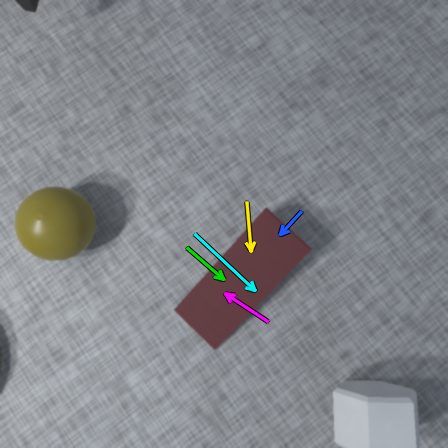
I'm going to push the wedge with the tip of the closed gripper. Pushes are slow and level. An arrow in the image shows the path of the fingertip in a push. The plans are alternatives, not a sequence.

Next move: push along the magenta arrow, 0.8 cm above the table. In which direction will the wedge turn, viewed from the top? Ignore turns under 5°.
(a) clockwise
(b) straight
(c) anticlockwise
a

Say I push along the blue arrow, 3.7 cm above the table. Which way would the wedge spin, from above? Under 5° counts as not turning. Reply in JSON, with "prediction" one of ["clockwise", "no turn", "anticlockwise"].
{"prediction": "no turn"}

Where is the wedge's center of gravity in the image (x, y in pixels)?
(252, 266)
